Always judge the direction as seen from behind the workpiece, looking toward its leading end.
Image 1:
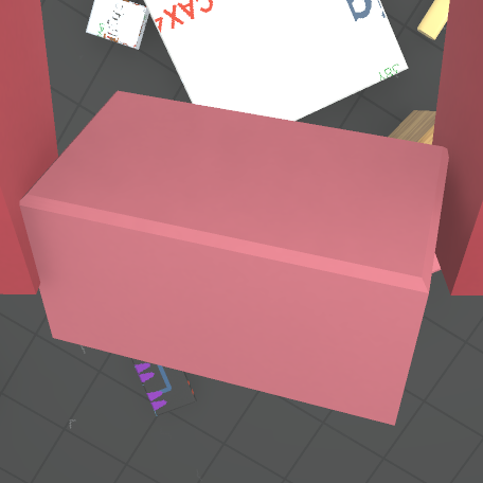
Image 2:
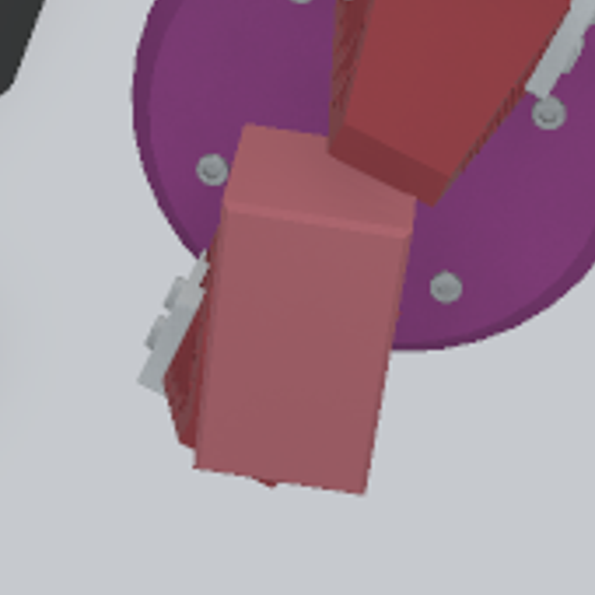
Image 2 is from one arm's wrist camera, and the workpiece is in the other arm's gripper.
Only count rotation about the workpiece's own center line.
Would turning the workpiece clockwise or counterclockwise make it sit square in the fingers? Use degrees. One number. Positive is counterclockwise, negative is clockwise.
17
